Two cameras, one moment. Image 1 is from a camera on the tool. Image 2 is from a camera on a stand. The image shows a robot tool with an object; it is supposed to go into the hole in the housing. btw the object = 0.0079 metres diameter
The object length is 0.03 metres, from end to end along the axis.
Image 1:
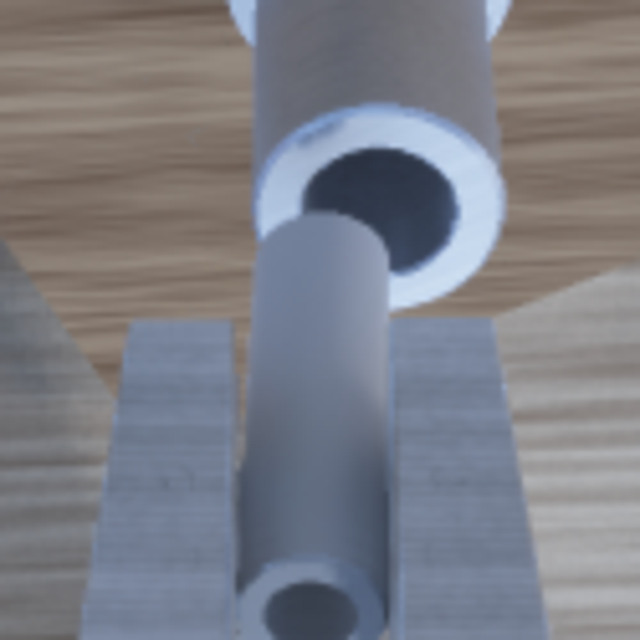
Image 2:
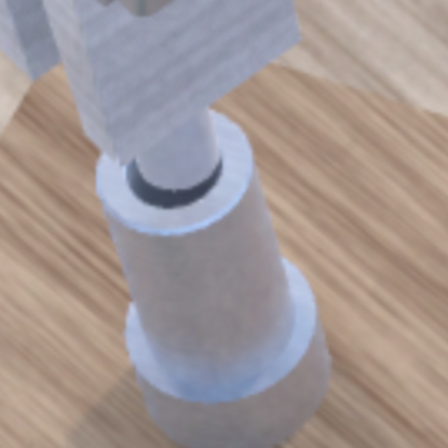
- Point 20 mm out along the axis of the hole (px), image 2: [135, 43]
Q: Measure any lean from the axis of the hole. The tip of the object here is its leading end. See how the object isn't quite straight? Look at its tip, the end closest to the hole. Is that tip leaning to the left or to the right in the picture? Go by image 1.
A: Right
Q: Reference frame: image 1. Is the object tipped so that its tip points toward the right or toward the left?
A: Its tip points toward the right.
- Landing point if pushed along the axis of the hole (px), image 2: [189, 192]
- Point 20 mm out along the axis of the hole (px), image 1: [386, 427]
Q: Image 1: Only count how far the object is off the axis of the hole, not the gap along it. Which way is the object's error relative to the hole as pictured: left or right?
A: Left
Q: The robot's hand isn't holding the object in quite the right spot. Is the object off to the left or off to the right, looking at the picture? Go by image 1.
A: It's off to the left.
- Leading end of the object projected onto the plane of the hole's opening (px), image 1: [321, 206]
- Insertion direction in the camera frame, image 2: [0.05, 0.54, 0.84]
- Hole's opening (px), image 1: [378, 214]
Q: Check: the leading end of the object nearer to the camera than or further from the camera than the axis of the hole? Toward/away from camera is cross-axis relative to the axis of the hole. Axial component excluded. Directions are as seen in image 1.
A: Nearer
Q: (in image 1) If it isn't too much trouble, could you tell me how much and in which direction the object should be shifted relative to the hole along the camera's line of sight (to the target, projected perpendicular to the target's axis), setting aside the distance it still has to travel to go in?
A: 0.7 mm away from the camera
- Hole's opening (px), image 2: [173, 167]
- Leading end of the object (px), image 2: [178, 155]
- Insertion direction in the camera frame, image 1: [-0.02, -0.60, 0.80]
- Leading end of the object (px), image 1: [322, 267]
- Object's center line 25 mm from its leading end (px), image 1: [312, 555]
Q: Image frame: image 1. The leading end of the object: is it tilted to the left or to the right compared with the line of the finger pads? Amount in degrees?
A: Right, 1.6°
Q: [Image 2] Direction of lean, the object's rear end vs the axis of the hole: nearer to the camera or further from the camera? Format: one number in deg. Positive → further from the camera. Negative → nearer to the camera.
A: -1.5
